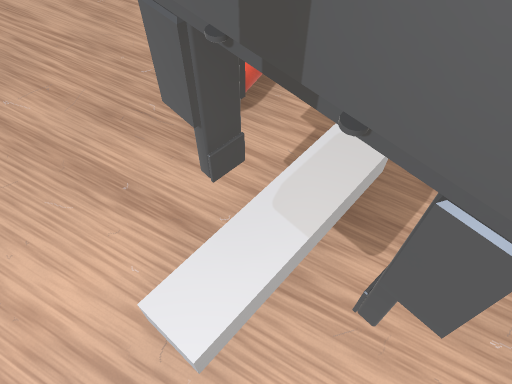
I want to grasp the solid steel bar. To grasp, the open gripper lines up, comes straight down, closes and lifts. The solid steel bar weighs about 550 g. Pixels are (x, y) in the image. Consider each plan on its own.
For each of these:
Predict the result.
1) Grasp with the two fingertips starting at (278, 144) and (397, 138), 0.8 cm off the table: It slips out as the fingers close.
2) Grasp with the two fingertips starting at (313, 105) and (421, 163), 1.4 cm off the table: It swings in the fingers, since they grip too far from its center of mass.
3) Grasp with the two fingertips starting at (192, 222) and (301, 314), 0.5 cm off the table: It's held firmly, and lifts cleanly.
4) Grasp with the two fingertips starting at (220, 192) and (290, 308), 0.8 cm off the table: It swings in the fingers, since they grip too far from its center of mass.
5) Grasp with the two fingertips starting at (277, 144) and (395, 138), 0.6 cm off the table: It slips out as the fingers close.
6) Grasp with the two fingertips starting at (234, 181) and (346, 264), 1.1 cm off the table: It's held firmly, and lifts cleanly.
